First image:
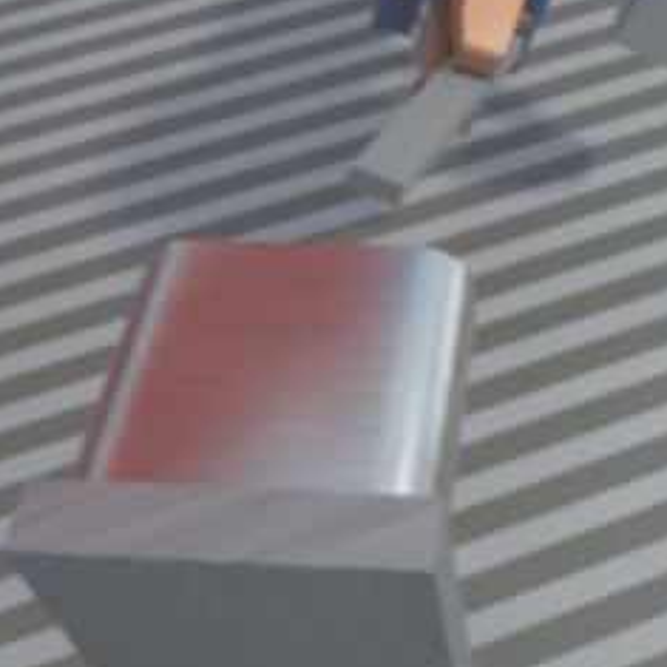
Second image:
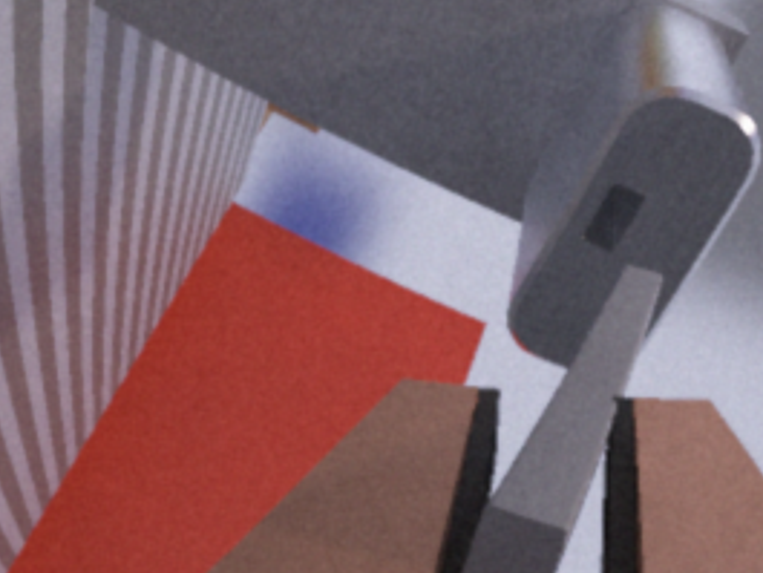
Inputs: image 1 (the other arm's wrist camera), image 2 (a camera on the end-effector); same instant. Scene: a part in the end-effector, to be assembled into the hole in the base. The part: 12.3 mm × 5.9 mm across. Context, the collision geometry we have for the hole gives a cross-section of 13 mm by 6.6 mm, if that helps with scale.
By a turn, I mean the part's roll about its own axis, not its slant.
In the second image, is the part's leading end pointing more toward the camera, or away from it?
away
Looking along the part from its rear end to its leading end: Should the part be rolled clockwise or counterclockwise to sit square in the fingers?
counterclockwise
